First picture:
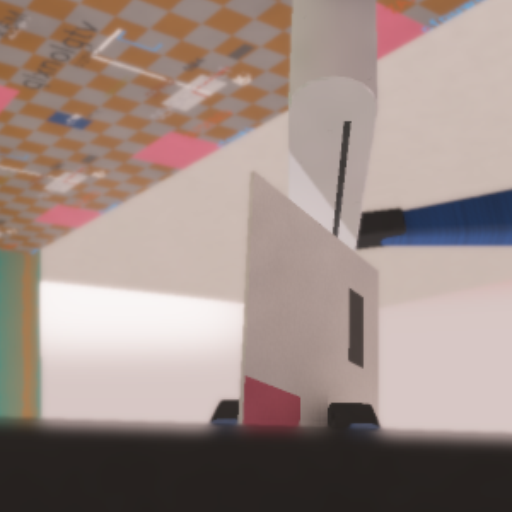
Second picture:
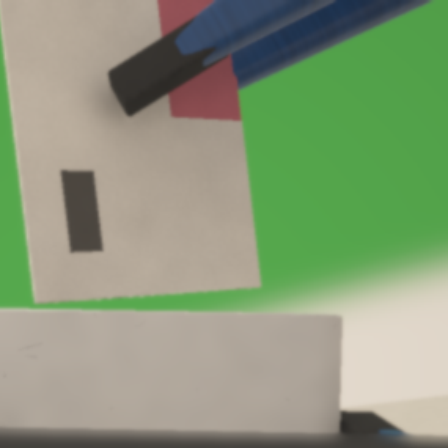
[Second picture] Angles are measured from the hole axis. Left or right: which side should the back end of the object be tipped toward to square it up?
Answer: Right
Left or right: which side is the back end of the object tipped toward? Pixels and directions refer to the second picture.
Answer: Left
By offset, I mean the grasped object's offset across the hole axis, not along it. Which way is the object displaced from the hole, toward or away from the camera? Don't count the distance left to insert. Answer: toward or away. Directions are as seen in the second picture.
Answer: away
